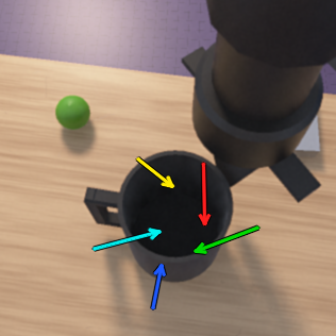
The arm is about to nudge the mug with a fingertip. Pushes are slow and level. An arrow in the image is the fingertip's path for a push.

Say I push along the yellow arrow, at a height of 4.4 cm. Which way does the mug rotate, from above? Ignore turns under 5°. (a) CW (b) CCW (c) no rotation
a
